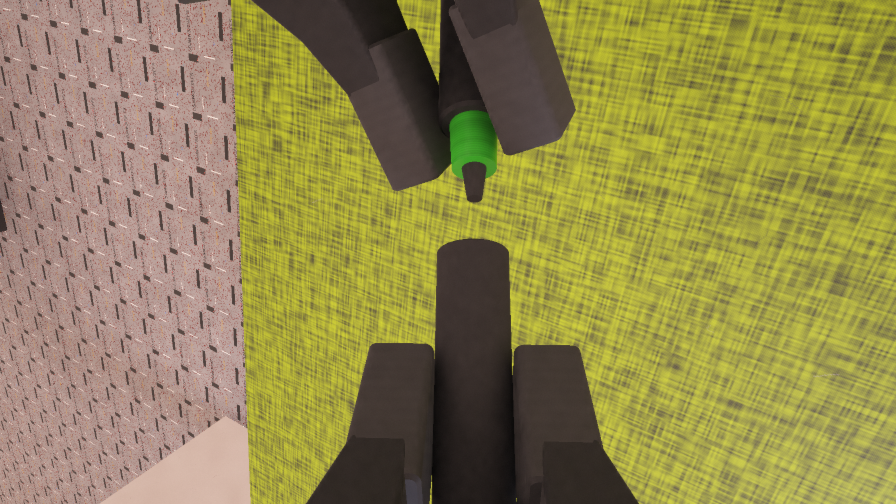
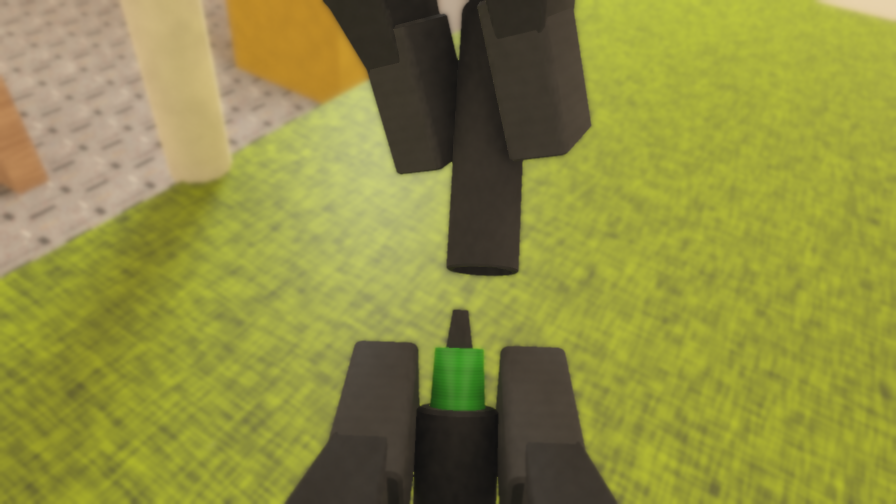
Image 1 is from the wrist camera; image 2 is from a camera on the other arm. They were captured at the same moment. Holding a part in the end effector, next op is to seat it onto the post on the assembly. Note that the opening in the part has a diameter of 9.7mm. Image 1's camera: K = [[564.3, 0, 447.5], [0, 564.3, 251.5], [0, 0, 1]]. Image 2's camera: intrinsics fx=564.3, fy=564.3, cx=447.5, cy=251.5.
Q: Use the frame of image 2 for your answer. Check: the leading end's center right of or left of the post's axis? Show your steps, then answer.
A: Leading end at (482, 271), post at (460, 309)
Gap along the axis ≈ 6.6 mm
Pushed straight on, it lands at (481, 311)
Its miss has a component of 20.7 px right
Scale that way ≈ 6.35 px/mm
Offset = 20.7 / 6.35 = 3.3 mm
=> Right

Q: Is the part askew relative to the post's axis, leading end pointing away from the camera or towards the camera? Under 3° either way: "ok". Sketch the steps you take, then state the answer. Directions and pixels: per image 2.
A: Leading end at (482, 271)
30 mm back along its center line: (490, 100)
If it were straight, that would be at (486, 97)
The difference has a component of 2.3 px away from the camera
At about 2.41 px/mm, that's 2.3 / 2.41 = 1.0 mm
Its back end leans asin(1.0 / 30) = 2° that way, so its leading end points towards the camera
=> ok

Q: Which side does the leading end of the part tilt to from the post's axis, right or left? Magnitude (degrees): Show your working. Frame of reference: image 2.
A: Leading end at (482, 271)
30 mm back along its center line: (490, 100)
If it were straight, that would be at (486, 97)
The difference has a component of 4.1 px right
At about 5.81 px/mm, that's 4.1 / 5.81 = 0.7 mm
Its back end leans asin(0.7 / 30) = 1° that way, so its leading end points left
=> Left, 1°

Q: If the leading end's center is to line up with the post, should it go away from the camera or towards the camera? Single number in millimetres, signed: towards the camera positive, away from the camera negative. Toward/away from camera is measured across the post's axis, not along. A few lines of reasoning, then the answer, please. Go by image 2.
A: Image 2: leading end at (482, 271), post at (460, 309)
Image 1: leading end at (472, 252), post at (474, 198)
Let g be the gap along the axis, d the offset away from image 2's camera, and s the offset to the right in image 2
s ≈ 3.3 mm
In image 2 it looks 6.3 mm out along the axis: 1.0 g - 0.04 d = 6.3
In image 1 it looks 8.9 mm out along the axis: 0.87 g + 0.44 d + 0.23 s = 8.9
Solving: g = 6.5 mm, d = 5.6 mm
=> 5.6
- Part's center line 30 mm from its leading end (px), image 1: (473, 440)
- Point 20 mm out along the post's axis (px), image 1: (475, 317)
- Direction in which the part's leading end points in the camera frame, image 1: [0.01, -0.93, 0.38]
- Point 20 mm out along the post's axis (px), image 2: (464, 182)
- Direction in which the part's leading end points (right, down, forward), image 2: [-0.06, 0.98, -0.18]
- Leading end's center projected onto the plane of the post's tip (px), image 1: (472, 217)
